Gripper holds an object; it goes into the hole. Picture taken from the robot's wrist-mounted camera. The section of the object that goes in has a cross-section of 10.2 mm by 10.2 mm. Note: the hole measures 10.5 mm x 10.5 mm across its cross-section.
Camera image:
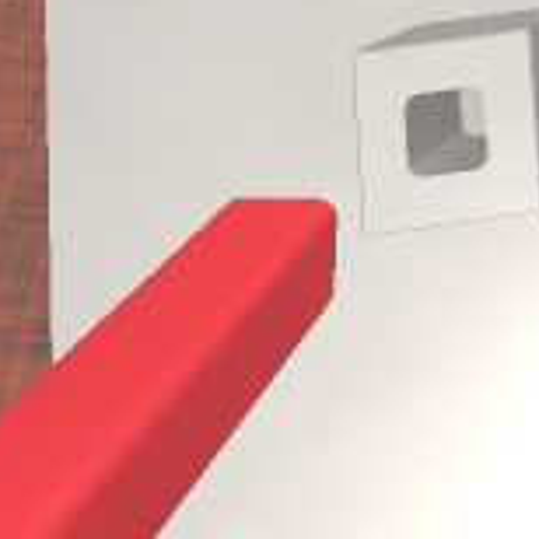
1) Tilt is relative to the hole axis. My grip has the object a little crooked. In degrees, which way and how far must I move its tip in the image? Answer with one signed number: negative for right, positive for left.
-2°

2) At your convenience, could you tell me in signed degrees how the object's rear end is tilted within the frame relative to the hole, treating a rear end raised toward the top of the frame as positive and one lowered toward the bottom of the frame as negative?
-9°

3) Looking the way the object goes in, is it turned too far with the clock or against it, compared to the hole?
With it
